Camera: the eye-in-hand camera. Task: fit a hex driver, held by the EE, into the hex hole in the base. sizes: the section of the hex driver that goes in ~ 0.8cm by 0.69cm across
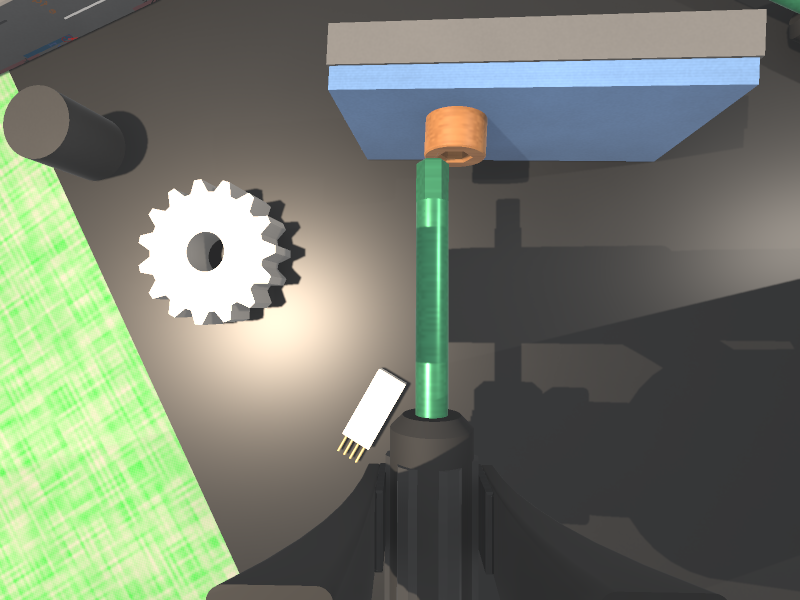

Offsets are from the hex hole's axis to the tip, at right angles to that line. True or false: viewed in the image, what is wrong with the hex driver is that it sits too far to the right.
False
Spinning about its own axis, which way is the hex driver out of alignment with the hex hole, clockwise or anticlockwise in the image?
It's out clockwise.
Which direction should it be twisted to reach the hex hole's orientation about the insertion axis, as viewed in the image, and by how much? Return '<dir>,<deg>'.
counterclockwise,6
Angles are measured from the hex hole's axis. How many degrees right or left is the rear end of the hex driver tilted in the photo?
3° right.
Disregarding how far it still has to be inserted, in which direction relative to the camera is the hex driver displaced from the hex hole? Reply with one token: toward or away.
toward
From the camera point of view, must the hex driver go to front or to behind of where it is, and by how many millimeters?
To behind, 17 mm
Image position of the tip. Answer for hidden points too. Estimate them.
(432,162)
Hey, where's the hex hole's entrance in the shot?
(454,157)
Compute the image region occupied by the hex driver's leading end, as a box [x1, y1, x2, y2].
[419, 158, 445, 166]
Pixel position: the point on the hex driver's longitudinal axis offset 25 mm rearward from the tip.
(432,263)
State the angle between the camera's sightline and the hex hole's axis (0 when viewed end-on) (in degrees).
71 degrees
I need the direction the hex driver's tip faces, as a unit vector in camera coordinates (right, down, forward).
[0.00, -1.00, 0.02]
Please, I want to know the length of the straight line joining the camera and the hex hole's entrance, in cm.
13.0 cm
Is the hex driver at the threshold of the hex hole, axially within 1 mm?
no
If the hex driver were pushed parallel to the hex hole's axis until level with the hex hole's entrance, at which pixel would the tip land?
(433,133)
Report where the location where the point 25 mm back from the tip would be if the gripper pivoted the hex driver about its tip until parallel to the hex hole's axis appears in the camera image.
(427,263)
